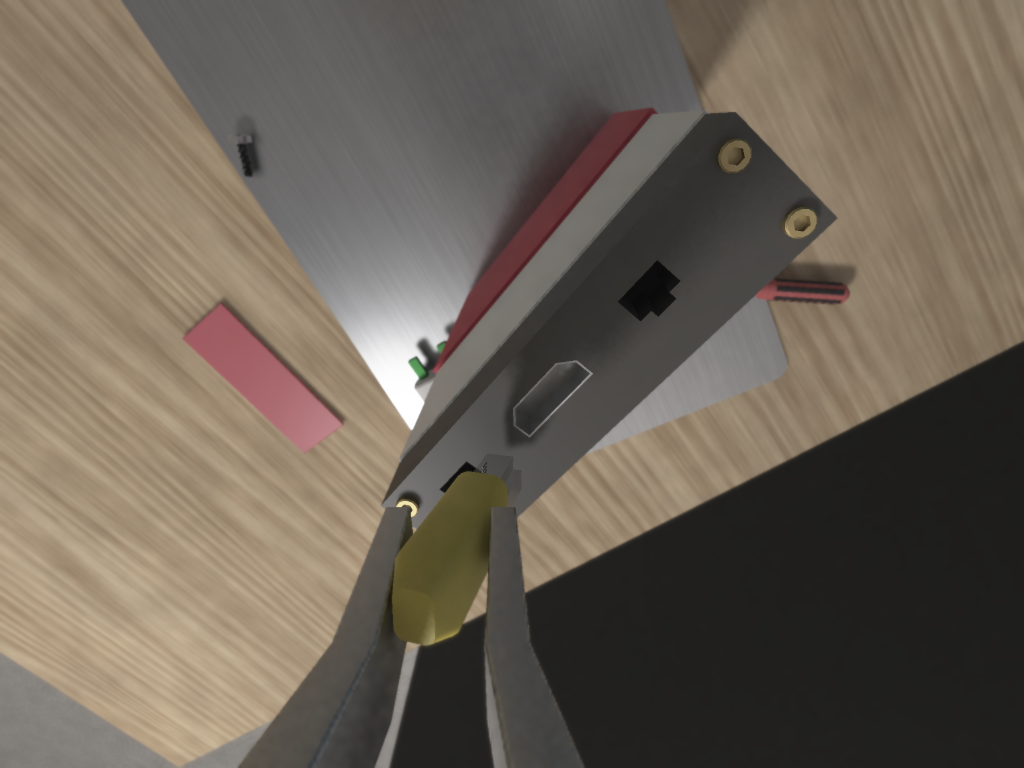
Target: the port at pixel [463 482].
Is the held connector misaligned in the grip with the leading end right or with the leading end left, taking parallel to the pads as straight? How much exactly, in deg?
right, 14°
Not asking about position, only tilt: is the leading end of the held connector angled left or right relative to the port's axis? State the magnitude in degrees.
right, 12°
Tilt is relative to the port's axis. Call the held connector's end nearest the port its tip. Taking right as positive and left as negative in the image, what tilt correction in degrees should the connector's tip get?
-12°
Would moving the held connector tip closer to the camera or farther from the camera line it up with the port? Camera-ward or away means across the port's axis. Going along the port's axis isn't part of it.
farther
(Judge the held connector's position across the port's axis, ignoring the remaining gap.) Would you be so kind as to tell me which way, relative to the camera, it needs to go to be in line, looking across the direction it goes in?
Away from the camera
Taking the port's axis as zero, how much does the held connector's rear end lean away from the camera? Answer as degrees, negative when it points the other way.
-7
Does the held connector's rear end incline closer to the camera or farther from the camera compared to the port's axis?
closer
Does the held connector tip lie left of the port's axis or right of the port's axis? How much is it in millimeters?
right, 8.9 mm
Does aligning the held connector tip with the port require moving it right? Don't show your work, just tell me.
no
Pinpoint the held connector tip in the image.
(499, 476)
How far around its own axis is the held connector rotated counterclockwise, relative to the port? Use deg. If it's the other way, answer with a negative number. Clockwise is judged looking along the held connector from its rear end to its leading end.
39
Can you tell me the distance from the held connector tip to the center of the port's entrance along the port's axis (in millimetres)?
8.3 mm
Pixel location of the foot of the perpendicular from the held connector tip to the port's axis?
(458, 502)
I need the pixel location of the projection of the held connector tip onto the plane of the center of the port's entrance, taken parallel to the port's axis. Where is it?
(502, 457)
